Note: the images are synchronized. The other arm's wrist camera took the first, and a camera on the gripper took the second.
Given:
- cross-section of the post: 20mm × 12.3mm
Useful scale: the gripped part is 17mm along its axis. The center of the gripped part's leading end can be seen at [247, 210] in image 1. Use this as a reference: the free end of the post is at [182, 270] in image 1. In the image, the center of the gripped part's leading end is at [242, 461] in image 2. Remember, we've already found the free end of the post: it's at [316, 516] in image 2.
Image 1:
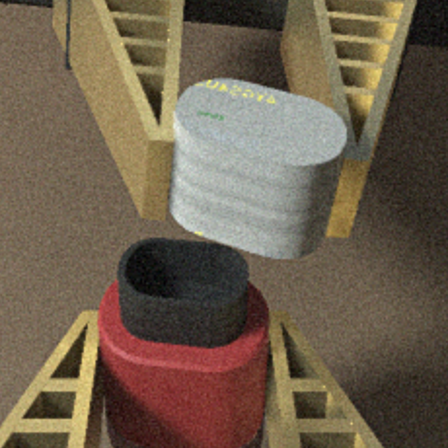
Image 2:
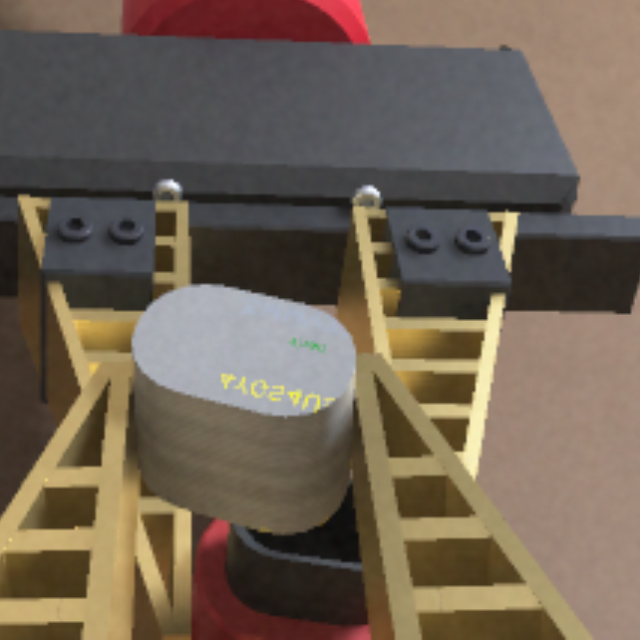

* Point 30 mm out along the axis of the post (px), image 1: [180, 111]

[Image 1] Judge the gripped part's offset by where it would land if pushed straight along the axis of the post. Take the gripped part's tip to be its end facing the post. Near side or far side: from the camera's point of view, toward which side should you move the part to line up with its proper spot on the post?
Near side
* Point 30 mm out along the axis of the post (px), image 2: [347, 312]
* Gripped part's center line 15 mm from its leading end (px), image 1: [259, 128]
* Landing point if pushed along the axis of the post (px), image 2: [235, 528]

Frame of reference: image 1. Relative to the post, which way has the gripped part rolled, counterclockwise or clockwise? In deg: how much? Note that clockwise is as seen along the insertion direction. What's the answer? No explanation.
Clockwise, 12°

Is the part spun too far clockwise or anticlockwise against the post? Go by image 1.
clockwise
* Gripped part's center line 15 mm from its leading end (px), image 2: [243, 358]

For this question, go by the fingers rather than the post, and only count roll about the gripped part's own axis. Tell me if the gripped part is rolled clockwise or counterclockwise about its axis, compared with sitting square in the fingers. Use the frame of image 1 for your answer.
Clockwise
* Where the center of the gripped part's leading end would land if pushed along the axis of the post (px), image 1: [245, 260]

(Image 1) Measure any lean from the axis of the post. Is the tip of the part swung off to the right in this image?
No.

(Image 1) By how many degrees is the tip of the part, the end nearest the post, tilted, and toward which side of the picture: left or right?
5° to the left

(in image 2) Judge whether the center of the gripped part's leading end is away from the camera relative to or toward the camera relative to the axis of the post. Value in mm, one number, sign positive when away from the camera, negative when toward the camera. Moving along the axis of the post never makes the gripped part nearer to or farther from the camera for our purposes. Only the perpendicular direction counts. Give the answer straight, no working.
-3.7

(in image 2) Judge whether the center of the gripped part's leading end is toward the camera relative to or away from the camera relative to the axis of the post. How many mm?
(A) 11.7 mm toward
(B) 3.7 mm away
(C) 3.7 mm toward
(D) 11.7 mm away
C
